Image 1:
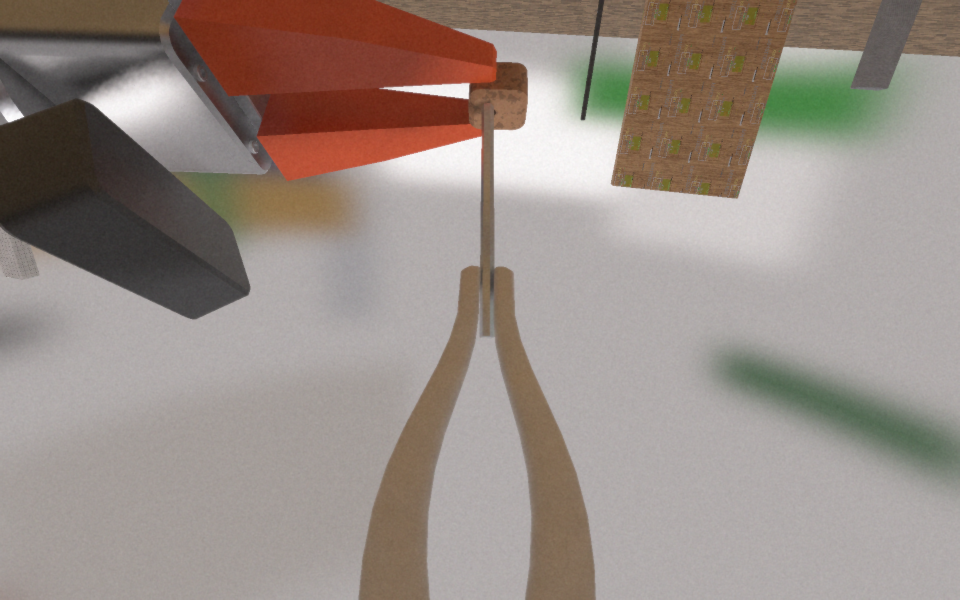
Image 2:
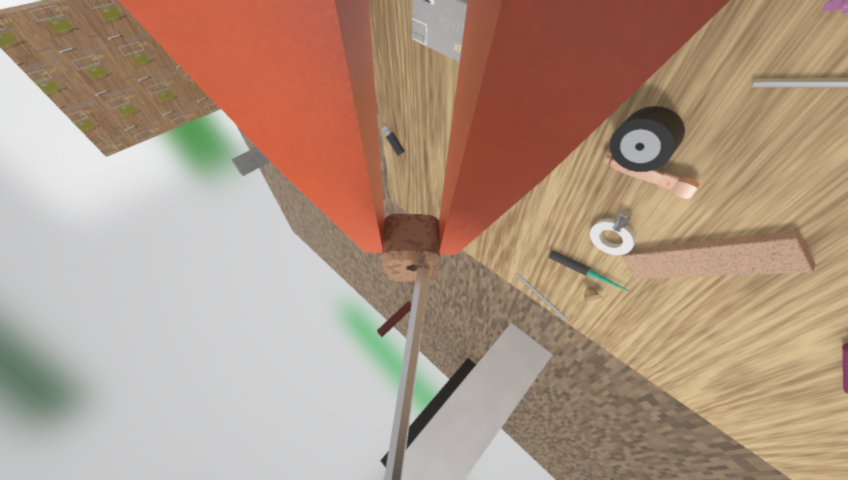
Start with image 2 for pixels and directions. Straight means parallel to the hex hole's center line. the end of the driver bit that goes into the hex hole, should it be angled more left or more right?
left
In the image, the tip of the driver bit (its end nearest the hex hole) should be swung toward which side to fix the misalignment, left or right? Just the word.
left
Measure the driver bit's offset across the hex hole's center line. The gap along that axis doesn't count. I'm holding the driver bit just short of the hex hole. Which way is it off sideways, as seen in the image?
Right.
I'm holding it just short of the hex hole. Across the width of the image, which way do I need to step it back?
To the left.
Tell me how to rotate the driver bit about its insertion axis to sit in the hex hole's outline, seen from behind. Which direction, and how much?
Clockwise, 8 degrees
